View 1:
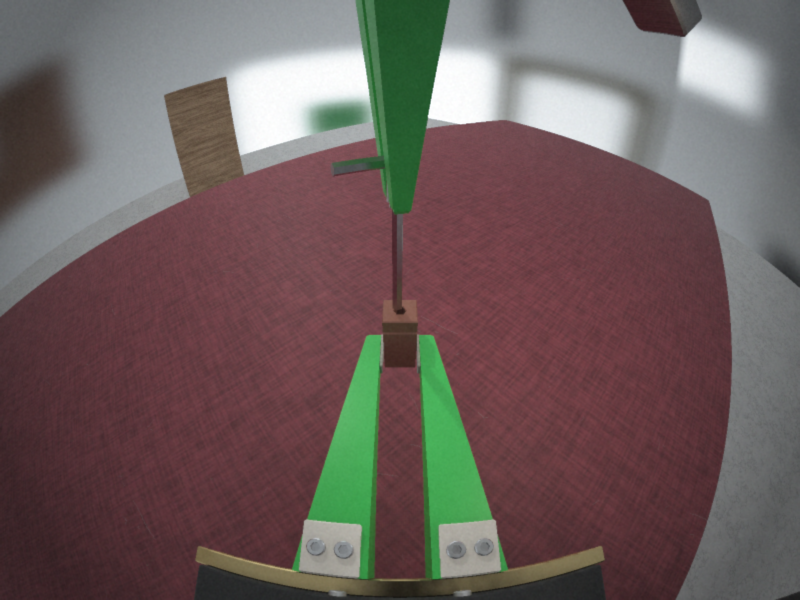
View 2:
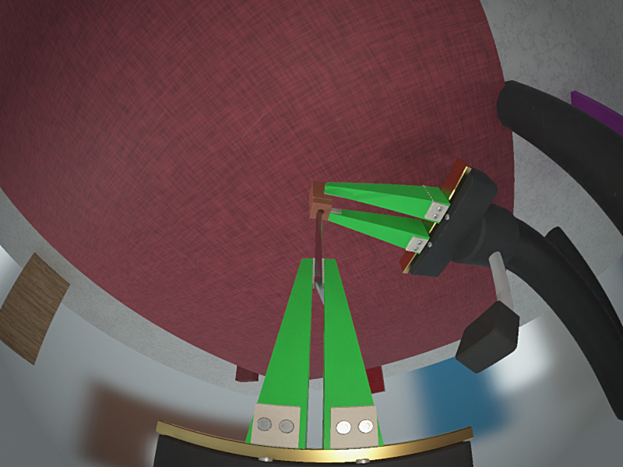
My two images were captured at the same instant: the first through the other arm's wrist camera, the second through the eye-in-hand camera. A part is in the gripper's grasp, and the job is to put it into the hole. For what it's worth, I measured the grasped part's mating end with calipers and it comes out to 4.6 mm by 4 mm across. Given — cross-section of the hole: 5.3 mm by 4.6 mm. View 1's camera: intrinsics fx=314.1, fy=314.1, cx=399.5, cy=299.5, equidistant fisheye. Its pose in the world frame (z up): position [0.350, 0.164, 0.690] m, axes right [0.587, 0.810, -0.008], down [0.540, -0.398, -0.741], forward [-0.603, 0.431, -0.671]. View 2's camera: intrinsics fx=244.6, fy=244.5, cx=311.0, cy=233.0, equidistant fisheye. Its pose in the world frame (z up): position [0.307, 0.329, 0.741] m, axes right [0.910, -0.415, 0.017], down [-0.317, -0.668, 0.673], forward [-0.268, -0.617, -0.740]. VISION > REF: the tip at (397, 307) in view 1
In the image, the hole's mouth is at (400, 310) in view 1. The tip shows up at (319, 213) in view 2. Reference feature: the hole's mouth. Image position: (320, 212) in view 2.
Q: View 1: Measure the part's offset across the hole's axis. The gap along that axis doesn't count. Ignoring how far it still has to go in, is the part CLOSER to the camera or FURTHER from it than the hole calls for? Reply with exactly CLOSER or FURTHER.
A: FURTHER
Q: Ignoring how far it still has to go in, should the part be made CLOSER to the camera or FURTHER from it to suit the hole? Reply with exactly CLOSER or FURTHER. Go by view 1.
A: CLOSER
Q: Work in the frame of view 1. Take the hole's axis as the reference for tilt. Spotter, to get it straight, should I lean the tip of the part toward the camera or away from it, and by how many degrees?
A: Away from the camera, 2.9°
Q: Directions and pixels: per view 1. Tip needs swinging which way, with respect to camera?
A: Away from the camera.
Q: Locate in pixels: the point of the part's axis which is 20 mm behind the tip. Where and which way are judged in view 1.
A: (397, 270)
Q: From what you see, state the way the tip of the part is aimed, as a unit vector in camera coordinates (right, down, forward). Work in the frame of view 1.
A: [-0.01, 0.77, 0.63]
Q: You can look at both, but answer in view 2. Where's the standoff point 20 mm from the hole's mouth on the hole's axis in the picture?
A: (322, 229)
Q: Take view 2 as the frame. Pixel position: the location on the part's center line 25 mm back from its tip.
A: (318, 235)
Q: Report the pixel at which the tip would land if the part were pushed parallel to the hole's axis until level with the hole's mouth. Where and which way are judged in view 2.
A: (318, 213)
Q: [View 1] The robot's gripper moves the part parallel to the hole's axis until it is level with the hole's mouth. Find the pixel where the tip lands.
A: (397, 308)
